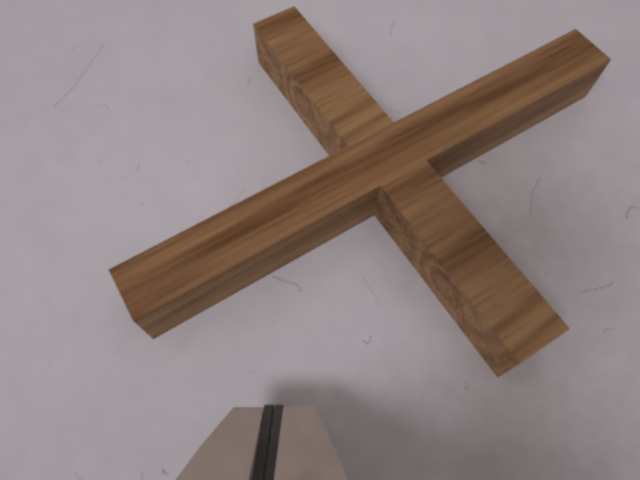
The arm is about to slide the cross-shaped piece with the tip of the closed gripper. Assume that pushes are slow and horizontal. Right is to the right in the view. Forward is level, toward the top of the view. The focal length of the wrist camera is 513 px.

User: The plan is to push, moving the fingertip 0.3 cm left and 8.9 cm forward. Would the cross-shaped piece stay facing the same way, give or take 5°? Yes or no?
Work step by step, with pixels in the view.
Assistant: The push goes from [274, 434] to [275, 129].
In the view, it goes mostly up.
The center of mass is at [383, 169]. Projected to the push's height, it's at [385, 162].
The push's line passes left of the center of mass.
Pushing up, left of the center of mass, turns it clockwise.
Answer: No
